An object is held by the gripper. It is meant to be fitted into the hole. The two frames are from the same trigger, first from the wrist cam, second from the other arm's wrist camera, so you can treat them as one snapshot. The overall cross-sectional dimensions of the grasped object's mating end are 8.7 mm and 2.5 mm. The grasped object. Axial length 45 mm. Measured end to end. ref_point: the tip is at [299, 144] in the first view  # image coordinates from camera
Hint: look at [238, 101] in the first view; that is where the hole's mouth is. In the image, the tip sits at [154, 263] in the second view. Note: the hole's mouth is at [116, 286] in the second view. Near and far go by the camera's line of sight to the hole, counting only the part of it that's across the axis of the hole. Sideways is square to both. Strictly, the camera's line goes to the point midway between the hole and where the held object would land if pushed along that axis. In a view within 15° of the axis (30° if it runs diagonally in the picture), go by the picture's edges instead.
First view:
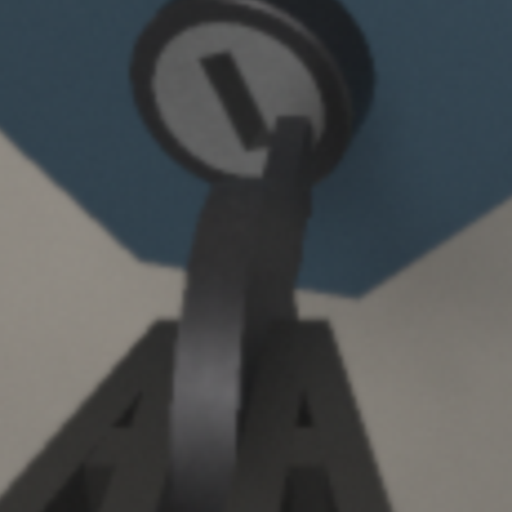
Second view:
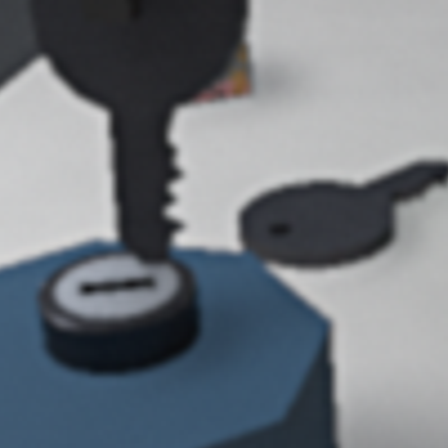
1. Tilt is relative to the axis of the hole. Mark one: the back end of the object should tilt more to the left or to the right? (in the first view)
left
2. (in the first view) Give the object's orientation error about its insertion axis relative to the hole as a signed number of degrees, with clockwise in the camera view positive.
21.2°
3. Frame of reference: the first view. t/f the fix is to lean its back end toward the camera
false
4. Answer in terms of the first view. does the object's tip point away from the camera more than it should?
yes
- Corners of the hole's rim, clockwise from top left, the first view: [197, 57], [230, 49], [277, 145], [245, 152]
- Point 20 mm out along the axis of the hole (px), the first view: [132, 248]
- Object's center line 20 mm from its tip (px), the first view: [267, 288]
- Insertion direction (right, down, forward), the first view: [0.23, -0.46, 0.85]
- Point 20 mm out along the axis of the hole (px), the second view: [99, 131]
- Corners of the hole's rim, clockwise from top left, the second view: [78, 284], [155, 276], [156, 288], [77, 296]
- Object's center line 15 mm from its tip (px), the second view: [146, 140]
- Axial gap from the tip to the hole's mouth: 0.5 mm
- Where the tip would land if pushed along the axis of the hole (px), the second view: [155, 267]
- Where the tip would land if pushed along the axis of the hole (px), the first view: [301, 141]
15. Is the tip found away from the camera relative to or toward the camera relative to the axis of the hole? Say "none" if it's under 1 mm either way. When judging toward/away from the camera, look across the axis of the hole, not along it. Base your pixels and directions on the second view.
Away
